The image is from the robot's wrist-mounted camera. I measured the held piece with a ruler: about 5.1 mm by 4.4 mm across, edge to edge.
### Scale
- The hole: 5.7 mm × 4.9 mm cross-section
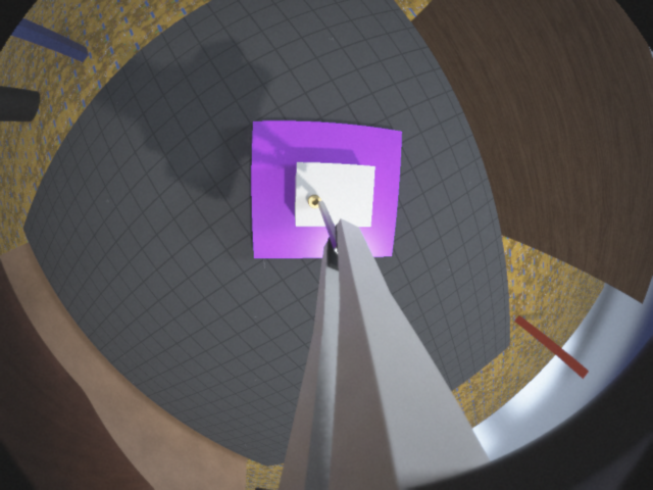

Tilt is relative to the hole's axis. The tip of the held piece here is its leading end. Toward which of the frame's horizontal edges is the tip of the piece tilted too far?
Toward the top edge
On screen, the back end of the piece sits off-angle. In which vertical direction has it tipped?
Down
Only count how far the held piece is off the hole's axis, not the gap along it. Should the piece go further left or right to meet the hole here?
left
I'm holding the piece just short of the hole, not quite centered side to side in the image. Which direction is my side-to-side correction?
Leftward.
